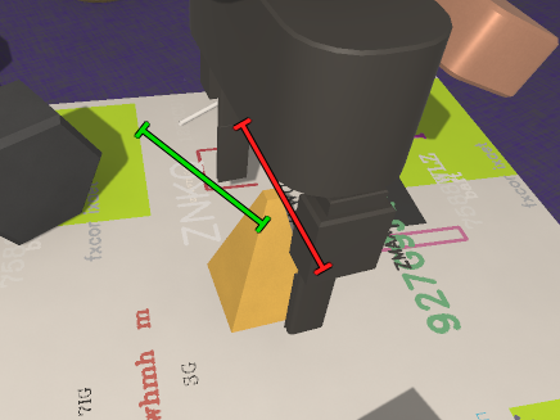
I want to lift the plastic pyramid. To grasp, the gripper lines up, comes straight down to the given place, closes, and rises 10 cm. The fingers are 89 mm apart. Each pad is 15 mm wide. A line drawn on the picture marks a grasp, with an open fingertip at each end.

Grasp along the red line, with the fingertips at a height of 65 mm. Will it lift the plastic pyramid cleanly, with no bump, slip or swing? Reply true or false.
false
